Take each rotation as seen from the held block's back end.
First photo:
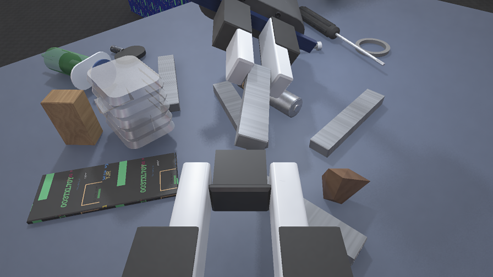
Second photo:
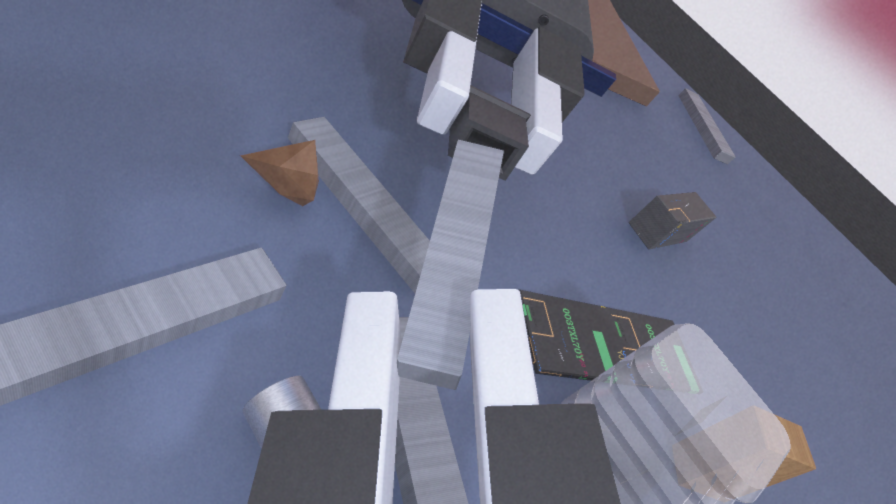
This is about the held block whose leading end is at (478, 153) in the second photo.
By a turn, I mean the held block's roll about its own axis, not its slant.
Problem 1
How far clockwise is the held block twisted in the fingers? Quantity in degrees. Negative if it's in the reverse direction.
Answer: 9
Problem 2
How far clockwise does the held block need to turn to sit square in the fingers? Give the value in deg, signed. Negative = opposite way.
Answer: -9
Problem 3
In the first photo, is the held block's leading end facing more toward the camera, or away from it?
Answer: Toward
